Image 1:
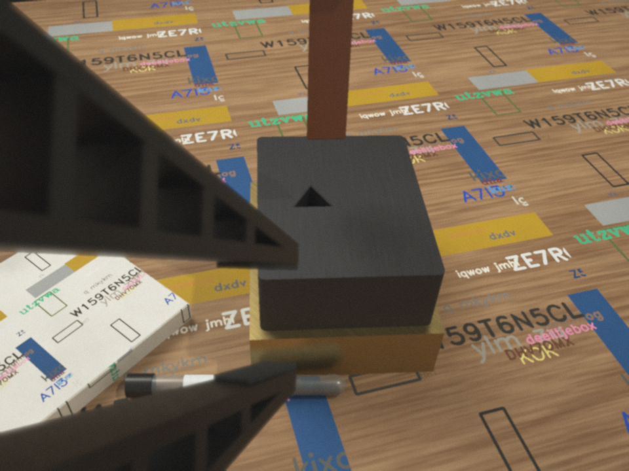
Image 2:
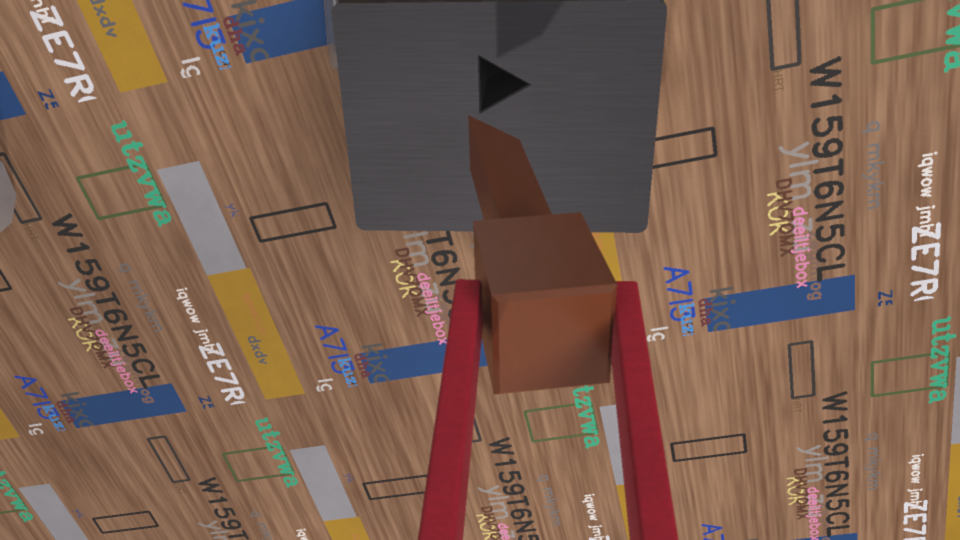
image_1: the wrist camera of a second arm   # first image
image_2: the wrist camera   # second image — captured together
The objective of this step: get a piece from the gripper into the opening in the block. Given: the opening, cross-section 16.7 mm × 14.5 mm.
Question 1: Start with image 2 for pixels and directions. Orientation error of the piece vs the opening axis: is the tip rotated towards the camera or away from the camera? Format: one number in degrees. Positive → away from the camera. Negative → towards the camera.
1.6
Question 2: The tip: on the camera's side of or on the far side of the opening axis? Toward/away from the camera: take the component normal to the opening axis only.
far side
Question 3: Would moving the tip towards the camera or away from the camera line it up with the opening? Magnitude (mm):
towards, 4.1 mm
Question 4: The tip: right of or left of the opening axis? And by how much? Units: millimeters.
left, 0.6 mm
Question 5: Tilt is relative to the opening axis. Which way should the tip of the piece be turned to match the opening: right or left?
Right
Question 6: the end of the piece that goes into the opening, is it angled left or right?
left
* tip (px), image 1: [325, 135]
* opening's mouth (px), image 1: [312, 198]
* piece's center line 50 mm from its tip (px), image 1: [330, 7]
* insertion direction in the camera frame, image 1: [-0.04, 0.72, 0.69]
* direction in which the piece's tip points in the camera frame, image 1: [-0.02, 0.83, 0.55]
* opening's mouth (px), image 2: [496, 84]
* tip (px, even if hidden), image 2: [485, 140]
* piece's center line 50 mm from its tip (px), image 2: [515, 228]
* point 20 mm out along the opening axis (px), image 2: [492, 107]
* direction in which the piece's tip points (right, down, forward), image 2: [-0.12, -0.51, 0.85]
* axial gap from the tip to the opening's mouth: 34.6 mm
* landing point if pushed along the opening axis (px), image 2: [492, 97]
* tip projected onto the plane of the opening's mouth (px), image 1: [321, 200]
